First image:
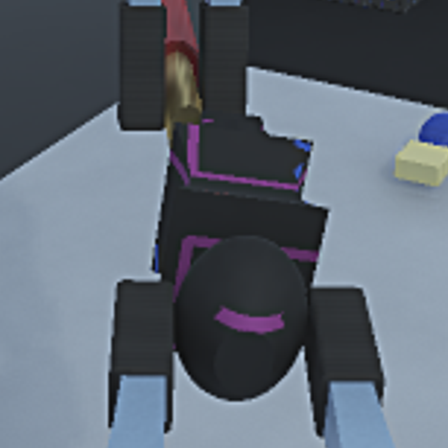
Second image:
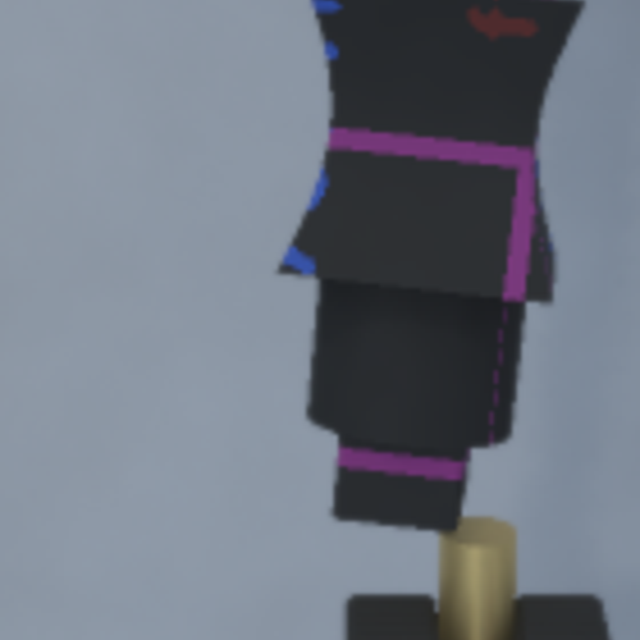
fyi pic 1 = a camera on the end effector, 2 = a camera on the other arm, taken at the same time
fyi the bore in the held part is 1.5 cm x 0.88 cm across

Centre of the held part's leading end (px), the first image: (225, 153)
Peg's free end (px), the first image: (187, 136)
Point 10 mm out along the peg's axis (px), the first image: (192, 159)
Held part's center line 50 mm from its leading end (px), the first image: (236, 276)
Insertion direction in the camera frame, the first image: [-0.09, -0.53, 0.84]
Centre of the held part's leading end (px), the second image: (401, 503)
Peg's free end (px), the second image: (478, 530)
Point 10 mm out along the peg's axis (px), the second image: (480, 431)
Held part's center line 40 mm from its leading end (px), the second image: (442, 104)
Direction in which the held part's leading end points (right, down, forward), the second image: [-0.10, 0.95, 0.29]
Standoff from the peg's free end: 2 mm
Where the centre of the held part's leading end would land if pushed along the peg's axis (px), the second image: (401, 523)
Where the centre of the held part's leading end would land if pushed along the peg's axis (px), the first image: (224, 148)

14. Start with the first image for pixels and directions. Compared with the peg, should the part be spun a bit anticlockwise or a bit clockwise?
anticlockwise

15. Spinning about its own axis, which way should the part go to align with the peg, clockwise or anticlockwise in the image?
It should go anticlockwise.

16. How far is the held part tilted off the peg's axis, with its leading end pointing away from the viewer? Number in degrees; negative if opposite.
4

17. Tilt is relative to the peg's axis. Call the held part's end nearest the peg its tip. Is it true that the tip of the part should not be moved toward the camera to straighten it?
No

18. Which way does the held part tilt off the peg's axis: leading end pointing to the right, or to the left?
Right

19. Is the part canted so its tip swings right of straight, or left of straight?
Right

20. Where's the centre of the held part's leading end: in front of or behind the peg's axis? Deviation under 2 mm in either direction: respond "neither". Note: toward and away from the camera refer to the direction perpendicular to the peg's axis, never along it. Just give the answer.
Behind

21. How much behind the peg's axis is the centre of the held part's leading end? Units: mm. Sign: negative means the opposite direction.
5

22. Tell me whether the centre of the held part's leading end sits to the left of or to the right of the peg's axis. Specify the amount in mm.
Right, 7 mm

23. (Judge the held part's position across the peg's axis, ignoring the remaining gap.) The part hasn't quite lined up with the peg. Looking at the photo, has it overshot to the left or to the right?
It has overshot to the right.

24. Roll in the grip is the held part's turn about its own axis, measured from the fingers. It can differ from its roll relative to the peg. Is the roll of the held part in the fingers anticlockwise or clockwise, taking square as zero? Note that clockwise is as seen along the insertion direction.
Clockwise
